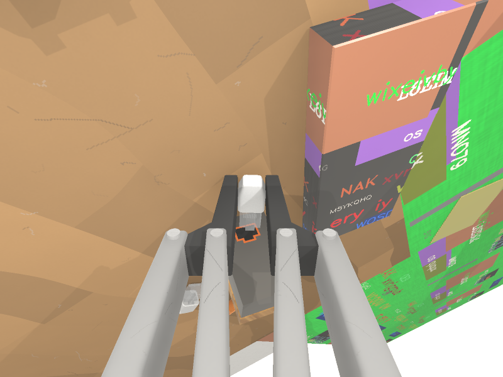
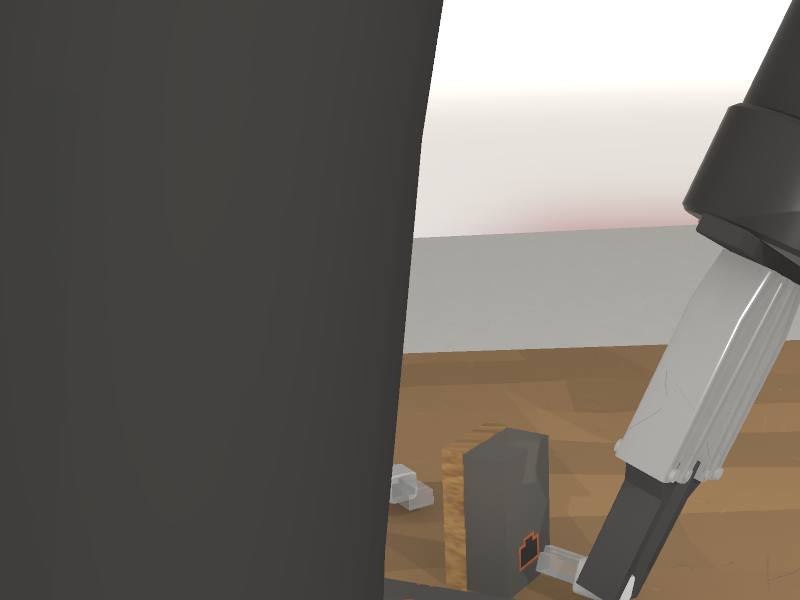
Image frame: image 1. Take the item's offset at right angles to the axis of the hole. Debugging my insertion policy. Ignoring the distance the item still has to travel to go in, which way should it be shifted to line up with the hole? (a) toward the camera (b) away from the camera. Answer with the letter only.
a
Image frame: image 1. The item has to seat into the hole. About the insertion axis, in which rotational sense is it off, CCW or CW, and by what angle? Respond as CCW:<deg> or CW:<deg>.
CW:20.0
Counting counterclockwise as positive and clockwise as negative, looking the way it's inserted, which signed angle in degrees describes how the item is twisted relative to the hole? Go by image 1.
-20.0°
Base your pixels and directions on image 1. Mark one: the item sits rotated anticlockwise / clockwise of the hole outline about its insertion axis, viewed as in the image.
clockwise
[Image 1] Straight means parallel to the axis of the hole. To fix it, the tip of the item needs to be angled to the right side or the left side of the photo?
It needs to be angled to the left side.
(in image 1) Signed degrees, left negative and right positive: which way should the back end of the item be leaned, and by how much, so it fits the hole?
+2.1°
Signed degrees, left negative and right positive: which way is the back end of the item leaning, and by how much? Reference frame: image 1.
-2.1°
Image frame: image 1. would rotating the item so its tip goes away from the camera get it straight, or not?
yes
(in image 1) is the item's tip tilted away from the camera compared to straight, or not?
no
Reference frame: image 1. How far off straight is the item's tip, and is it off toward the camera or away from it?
4.3°, toward the camera
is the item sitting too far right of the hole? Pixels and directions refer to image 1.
yes
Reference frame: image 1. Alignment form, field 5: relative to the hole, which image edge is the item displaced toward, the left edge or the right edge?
Right edge
